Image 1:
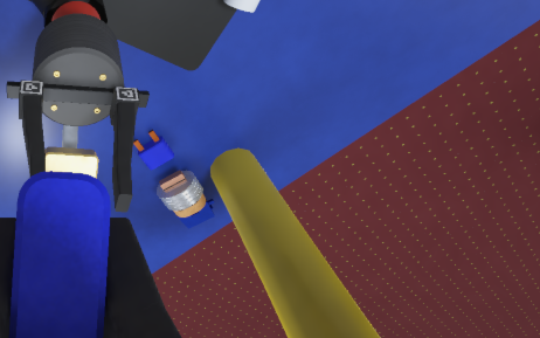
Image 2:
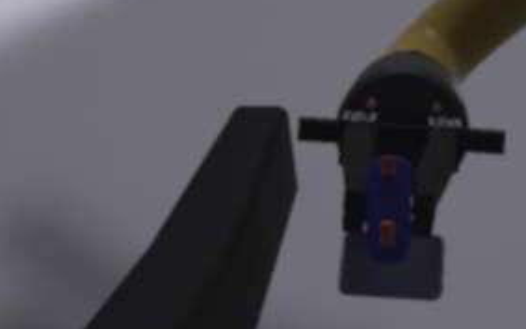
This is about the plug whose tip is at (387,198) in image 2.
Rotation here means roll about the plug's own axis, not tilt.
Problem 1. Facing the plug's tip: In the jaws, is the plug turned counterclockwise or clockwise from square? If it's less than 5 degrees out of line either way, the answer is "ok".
ok

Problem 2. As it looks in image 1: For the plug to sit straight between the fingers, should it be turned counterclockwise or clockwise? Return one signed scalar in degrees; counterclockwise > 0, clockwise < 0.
3.4

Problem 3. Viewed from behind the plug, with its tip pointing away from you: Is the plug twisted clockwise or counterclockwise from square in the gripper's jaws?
clockwise
